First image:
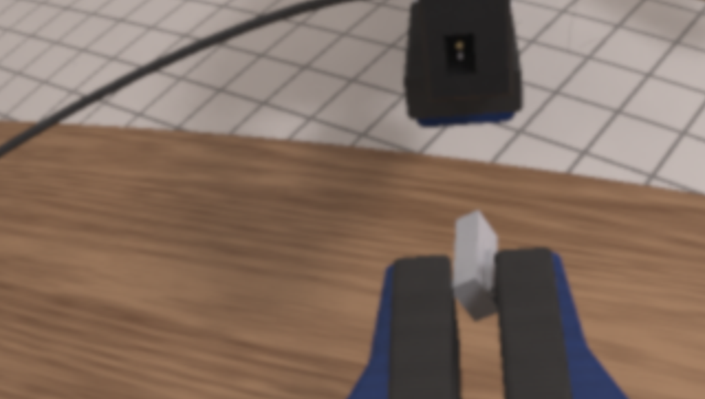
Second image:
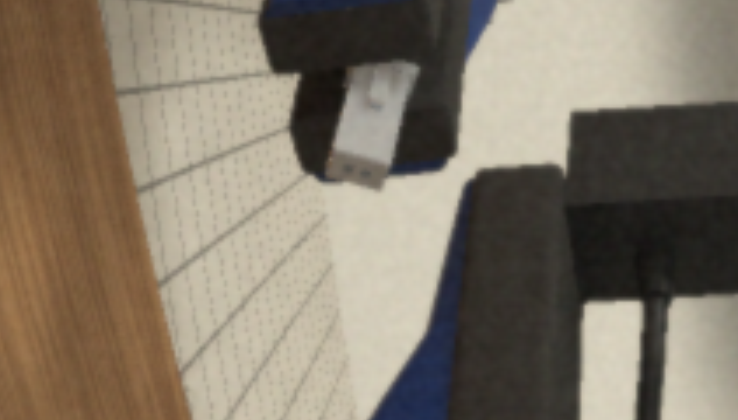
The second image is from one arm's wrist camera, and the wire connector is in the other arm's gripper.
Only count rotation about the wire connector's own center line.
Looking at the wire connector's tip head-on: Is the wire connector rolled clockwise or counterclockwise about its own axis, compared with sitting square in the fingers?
Clockwise
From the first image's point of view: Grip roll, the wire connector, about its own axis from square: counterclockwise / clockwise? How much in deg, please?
Counterclockwise, 26 degrees
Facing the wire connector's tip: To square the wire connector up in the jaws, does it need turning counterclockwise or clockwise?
Counterclockwise
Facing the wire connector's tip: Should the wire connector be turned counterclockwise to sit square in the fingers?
Yes
